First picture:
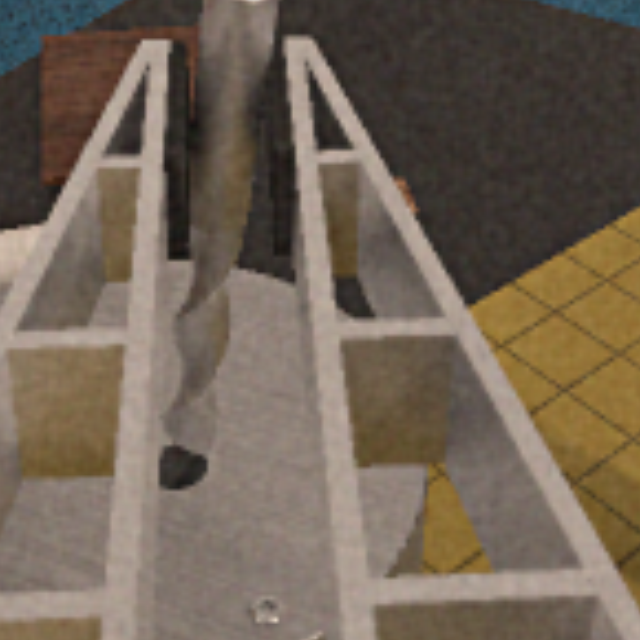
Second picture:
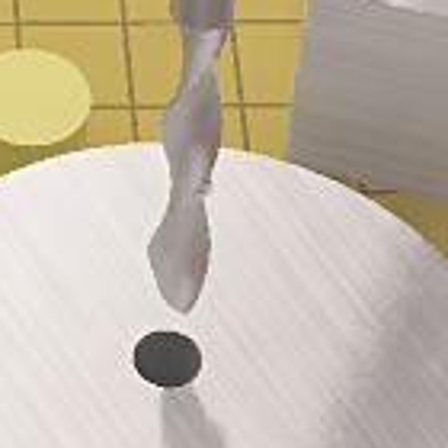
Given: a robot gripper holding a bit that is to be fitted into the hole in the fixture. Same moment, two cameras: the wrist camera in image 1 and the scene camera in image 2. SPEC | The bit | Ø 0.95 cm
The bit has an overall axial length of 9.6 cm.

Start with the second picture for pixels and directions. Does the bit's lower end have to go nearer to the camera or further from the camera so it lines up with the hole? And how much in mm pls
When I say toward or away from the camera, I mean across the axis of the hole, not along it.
Nearer, 4.3 mm
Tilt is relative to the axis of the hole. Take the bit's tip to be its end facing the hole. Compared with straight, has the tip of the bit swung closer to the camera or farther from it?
closer
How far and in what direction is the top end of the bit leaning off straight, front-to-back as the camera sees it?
11° away from the camera
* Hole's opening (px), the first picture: (177, 466)
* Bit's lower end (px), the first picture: (186, 437)
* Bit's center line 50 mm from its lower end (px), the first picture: (212, 229)
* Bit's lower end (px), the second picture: (174, 293)
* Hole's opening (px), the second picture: (167, 358)
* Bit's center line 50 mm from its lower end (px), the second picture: (199, 31)
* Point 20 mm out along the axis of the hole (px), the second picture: (177, 278)
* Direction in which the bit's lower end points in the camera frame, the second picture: [-0.03, 0.82, 0.58]
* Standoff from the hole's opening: 10.5 mm
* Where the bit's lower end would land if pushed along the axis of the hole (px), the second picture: (169, 335)
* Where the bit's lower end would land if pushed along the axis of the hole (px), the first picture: (188, 482)
